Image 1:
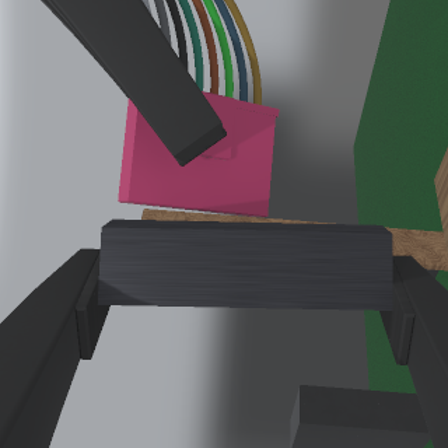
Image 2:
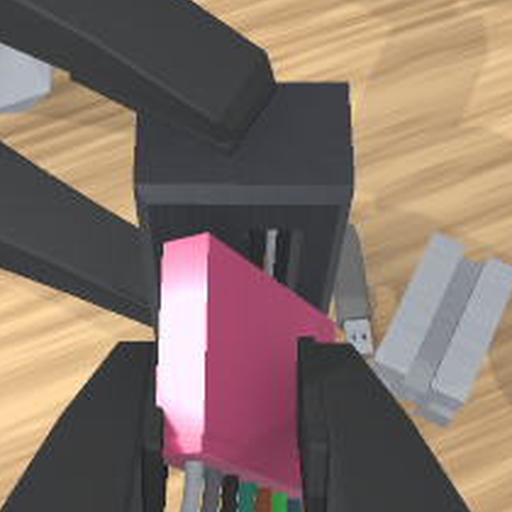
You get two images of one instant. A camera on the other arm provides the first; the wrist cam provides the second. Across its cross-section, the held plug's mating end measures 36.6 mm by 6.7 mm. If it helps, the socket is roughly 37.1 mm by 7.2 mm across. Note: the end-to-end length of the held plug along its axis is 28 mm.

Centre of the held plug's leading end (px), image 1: (196, 210)
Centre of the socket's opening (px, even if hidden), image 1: (231, 224)
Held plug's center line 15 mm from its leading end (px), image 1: (201, 148)
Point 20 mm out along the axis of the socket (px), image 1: (233, 143)
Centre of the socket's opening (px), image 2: (270, 289)
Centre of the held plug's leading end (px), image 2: (256, 284)
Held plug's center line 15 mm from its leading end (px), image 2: (256, 389)
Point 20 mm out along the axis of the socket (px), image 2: (271, 420)
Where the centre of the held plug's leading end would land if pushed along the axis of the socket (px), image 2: (256, 264)
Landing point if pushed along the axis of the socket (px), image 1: (195, 223)

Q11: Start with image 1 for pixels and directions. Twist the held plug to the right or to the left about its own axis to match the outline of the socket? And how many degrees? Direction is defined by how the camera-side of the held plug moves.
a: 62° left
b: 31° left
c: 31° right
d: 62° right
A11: b

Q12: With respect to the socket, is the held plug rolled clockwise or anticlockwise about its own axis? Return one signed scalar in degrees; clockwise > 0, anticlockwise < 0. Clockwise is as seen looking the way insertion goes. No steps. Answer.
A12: -31

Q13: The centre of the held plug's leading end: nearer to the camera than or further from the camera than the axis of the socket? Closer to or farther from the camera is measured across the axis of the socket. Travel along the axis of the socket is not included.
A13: Nearer

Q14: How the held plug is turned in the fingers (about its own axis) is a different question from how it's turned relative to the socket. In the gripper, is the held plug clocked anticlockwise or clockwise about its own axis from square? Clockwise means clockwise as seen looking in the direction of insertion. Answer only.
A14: Anticlockwise

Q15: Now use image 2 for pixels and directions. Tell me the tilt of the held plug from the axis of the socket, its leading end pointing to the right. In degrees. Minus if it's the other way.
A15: 1
